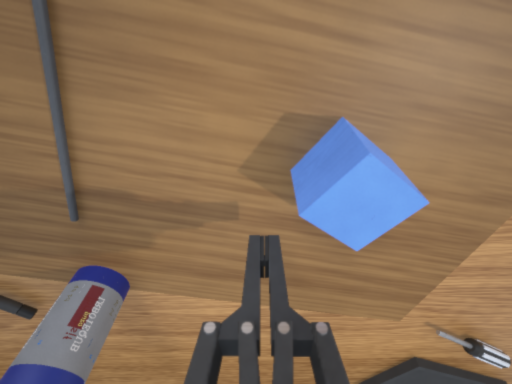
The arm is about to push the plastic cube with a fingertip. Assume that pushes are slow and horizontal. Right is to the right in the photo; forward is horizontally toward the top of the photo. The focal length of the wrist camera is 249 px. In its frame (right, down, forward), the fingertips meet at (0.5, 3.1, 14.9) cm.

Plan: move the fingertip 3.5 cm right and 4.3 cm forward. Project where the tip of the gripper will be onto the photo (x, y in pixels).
(337, 185)

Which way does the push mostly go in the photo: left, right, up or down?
right

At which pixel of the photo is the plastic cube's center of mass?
(349, 184)

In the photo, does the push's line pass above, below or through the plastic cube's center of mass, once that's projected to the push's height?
Above it

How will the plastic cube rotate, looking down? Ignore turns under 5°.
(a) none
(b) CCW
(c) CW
c

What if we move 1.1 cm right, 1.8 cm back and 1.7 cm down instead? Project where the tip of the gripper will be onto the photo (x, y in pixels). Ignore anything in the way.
(279, 243)

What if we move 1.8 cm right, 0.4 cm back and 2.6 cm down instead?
(289, 220)
